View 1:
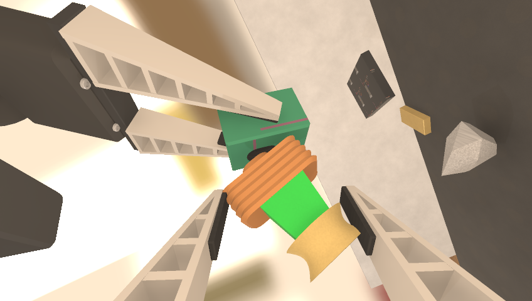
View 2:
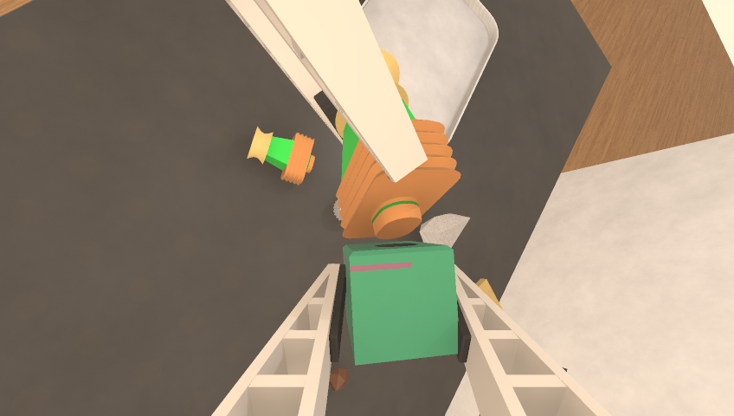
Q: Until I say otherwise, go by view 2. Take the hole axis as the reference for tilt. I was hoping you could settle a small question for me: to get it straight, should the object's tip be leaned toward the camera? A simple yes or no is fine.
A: No
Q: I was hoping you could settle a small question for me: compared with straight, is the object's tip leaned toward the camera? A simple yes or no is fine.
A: Yes
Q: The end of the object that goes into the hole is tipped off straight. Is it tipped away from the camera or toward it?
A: toward
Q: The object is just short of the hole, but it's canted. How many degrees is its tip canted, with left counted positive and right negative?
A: -9°
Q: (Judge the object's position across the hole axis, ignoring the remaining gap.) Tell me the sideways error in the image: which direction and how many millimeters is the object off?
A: Right, 1.0 mm
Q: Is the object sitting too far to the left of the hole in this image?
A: No
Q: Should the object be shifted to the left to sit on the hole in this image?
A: Yes
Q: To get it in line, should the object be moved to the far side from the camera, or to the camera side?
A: To the far side from the camera, 5.3 mm.
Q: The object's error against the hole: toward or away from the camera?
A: Toward
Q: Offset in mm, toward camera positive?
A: 5.3 mm
